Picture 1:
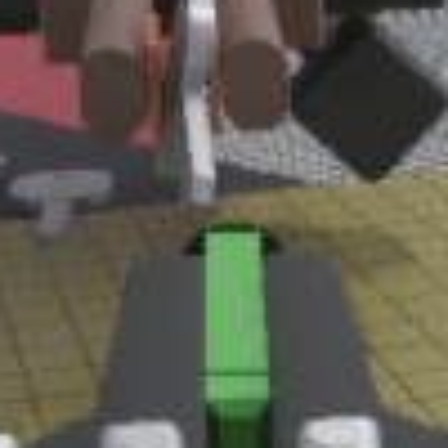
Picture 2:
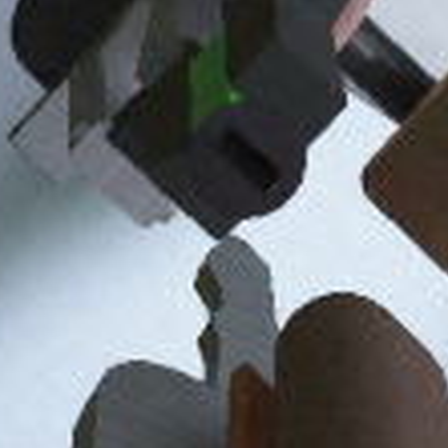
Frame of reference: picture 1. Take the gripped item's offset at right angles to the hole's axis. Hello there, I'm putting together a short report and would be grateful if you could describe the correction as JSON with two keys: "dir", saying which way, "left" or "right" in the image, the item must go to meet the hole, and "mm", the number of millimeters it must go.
{"dir": "right", "mm": 4.0}
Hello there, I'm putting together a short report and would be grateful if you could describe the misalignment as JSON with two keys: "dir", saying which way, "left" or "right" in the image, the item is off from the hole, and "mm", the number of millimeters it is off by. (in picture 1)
{"dir": "left", "mm": 4.0}
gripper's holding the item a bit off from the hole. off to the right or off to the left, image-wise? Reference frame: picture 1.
to the left
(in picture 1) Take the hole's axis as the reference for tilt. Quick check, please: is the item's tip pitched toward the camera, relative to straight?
No
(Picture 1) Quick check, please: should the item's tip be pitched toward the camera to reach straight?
Yes
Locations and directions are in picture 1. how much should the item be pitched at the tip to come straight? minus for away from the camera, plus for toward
+3°
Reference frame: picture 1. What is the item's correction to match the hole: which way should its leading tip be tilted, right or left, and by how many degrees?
Left, 4 degrees
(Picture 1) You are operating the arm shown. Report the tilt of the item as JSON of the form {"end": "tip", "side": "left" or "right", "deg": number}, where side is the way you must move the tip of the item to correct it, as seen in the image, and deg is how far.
{"end": "tip", "side": "left", "deg": 4}
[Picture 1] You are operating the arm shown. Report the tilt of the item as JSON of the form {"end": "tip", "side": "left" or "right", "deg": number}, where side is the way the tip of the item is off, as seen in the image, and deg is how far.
{"end": "tip", "side": "right", "deg": 4}
